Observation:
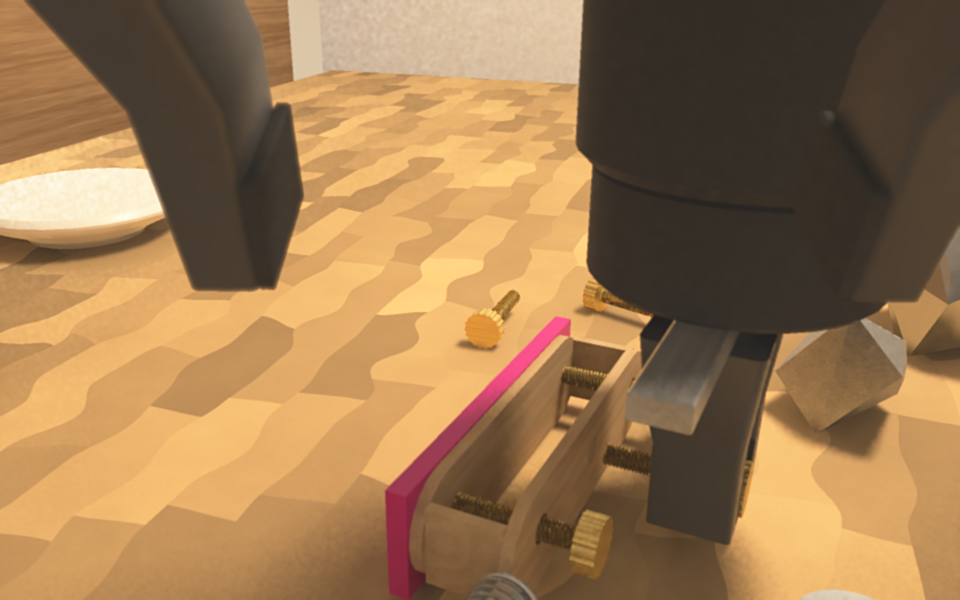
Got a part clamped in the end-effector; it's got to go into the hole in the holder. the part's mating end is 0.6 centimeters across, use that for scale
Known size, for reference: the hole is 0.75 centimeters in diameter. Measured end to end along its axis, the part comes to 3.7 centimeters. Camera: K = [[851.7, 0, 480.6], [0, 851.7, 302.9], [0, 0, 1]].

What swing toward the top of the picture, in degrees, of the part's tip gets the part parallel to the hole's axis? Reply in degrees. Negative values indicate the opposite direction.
0
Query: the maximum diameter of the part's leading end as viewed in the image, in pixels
22
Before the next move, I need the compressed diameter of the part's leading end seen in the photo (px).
5
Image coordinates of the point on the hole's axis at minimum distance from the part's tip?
[605, 452]
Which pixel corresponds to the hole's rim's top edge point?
[595, 436]
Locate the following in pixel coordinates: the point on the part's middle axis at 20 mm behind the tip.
[679, 472]
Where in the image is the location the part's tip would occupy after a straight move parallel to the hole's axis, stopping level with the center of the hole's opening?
[593, 450]
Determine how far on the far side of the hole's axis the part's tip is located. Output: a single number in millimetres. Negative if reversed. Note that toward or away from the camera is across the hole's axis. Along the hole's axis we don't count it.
1
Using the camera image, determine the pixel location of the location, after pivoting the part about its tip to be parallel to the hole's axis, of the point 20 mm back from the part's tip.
[679, 472]
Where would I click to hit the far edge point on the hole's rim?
[595, 450]
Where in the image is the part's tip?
[605, 453]
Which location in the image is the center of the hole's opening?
[592, 449]
